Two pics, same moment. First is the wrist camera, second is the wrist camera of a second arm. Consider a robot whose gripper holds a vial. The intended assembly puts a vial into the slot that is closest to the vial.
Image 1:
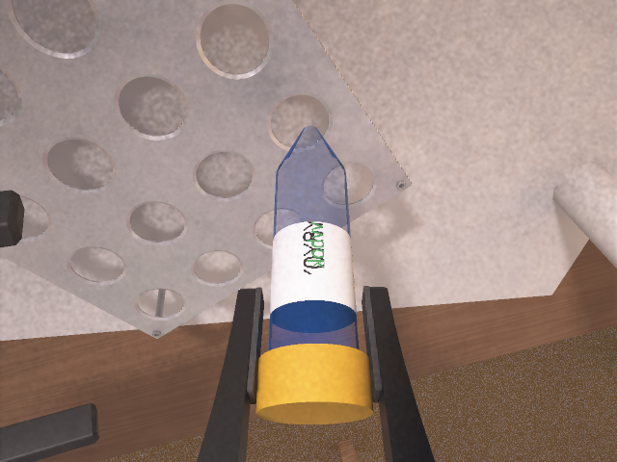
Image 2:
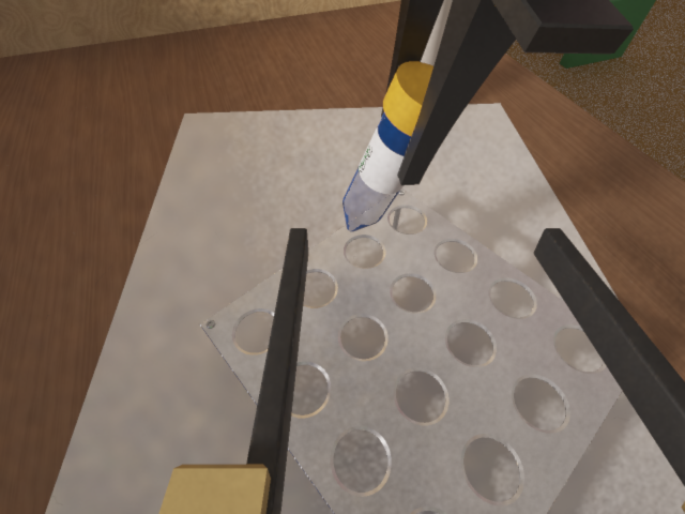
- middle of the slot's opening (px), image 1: (300, 123)
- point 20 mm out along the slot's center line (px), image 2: (366, 234)
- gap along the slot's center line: 28.0 mm
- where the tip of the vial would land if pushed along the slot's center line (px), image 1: (300, 102)
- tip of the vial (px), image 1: (310, 131)
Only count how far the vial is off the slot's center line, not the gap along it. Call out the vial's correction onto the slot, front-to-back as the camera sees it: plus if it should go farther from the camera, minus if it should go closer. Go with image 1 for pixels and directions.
+10.3 mm
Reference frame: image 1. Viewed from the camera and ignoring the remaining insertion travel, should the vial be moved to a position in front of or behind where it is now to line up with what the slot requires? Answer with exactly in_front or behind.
behind
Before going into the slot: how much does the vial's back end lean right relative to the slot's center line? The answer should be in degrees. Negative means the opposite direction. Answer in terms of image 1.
-11.9
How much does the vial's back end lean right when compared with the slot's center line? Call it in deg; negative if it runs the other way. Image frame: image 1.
-11.9
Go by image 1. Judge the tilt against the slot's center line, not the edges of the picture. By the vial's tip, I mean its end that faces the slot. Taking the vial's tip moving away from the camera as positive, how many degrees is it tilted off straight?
-12.8°
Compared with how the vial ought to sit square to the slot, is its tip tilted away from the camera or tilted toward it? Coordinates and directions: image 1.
Toward it
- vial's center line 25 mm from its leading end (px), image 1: (311, 177)
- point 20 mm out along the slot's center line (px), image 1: (306, 144)
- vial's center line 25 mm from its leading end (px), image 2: (363, 206)
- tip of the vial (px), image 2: (351, 227)
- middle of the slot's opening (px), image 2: (364, 251)
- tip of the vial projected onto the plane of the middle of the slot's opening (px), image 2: (350, 252)
